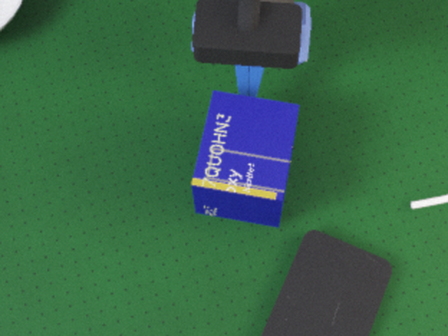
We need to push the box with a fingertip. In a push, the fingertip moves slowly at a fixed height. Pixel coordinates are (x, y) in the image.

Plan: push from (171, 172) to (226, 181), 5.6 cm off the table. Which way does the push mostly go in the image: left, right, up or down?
right

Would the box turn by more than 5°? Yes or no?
Yes
